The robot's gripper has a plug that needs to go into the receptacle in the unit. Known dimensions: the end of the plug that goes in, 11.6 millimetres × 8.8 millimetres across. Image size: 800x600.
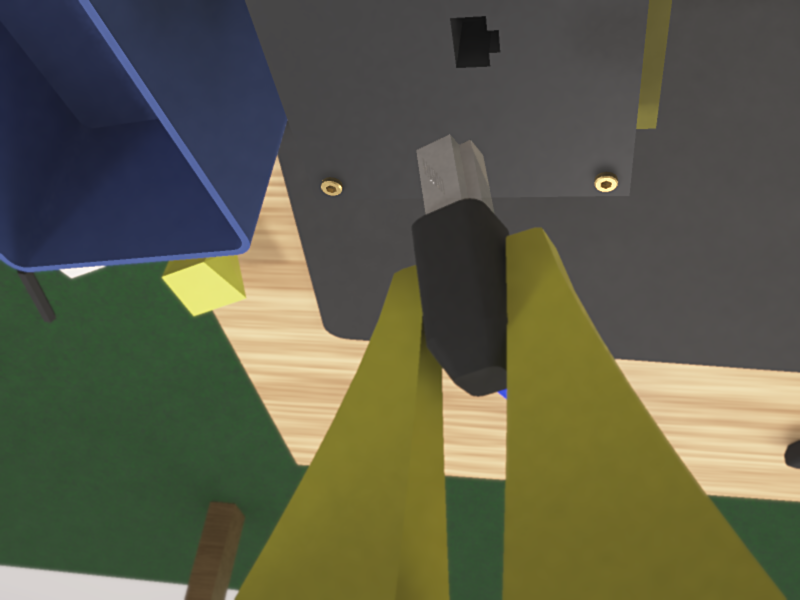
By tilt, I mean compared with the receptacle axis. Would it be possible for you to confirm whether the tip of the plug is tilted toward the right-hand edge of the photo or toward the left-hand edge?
It is tilted toward the left-hand edge.
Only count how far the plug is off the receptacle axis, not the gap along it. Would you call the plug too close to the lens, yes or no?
No
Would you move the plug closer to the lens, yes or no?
Yes
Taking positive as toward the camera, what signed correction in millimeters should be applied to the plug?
+1.0 mm
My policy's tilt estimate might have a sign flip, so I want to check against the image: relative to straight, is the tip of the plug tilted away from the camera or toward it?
The tip is tilted toward the camera.
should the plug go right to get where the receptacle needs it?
yes
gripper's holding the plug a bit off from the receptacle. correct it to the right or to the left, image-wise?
to the right
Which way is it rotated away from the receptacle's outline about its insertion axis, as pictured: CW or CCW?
CCW
